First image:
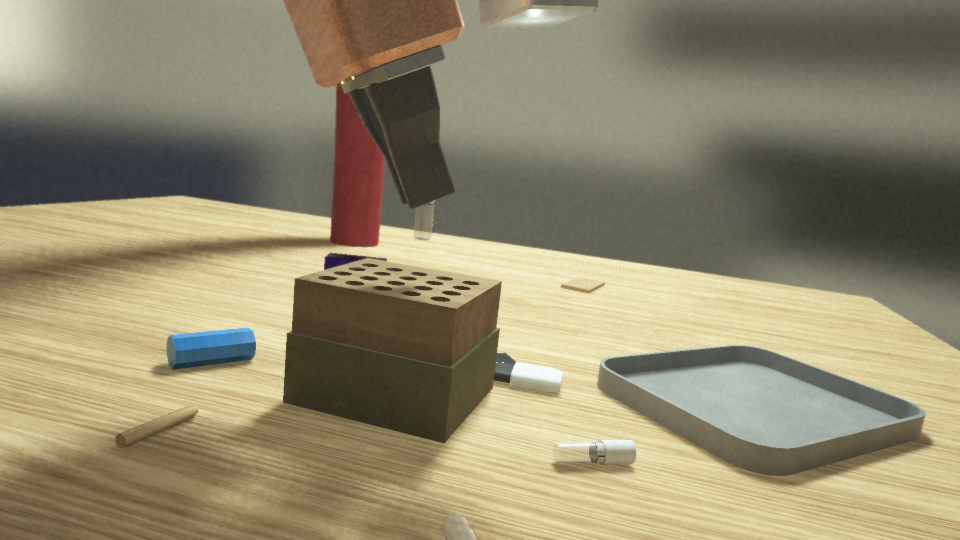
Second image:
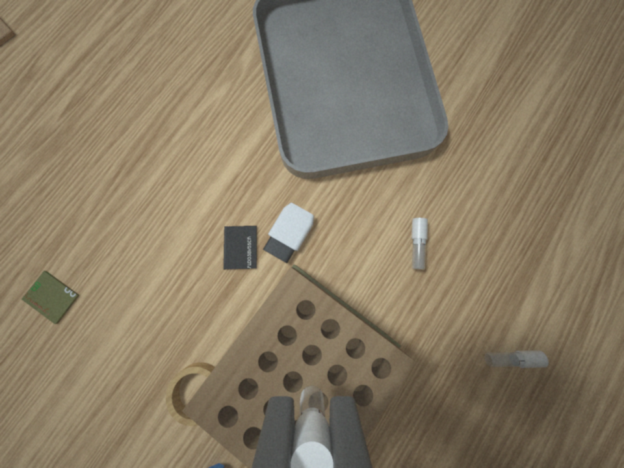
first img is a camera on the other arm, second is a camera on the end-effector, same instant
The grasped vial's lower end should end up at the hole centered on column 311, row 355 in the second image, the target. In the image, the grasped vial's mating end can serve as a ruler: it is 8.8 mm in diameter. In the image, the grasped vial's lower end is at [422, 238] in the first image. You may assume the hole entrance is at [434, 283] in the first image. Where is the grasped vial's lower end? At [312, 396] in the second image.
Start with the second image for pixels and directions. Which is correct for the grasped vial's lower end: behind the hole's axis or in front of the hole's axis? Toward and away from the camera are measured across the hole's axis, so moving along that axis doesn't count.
Behind
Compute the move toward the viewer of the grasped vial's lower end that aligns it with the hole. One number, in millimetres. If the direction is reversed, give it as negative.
8.6
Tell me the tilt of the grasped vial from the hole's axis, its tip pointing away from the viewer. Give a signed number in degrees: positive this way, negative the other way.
0
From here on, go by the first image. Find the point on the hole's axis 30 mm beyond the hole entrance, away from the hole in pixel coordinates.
[440, 225]
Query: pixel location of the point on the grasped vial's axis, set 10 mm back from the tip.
[424, 219]
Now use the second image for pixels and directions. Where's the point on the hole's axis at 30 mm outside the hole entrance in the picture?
[311, 380]
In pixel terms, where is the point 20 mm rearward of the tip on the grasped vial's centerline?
[312, 427]
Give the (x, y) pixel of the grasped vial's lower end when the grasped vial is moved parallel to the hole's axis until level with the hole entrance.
[312, 374]
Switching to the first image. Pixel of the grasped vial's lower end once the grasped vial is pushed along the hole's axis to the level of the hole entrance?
[418, 282]
